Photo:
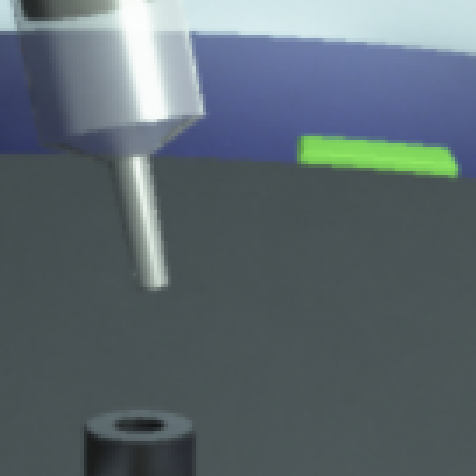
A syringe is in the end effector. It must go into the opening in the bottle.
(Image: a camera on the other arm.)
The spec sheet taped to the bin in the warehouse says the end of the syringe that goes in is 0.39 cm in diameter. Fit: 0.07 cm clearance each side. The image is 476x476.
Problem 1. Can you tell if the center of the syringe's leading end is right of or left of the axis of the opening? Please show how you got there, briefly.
Leading end at [152, 286], opening at [140, 424]
Gap along the axis ≈ 14.1 mm
Pushed straight in, it lands at [151, 423]
Its miss has a component of 11.9 px right
Scale that way ≈ 9.84 px/mm
Offset = 11.9 / 9.84 = 1.2 mm
Answer: right
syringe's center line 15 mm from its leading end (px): [123, 137]
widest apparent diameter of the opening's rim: 52 px
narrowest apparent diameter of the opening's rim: 15 px
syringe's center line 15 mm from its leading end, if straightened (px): [152, 134]
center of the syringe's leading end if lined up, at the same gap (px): [140, 287]
